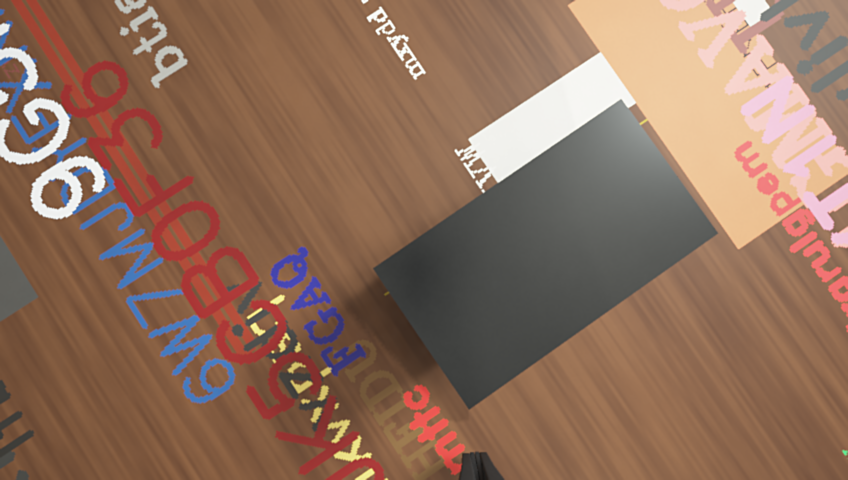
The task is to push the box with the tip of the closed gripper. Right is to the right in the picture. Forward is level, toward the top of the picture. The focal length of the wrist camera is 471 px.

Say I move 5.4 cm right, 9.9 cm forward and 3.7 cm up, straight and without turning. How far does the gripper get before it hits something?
About 5.4 cm

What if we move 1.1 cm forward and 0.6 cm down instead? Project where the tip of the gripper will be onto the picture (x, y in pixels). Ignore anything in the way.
(471, 415)
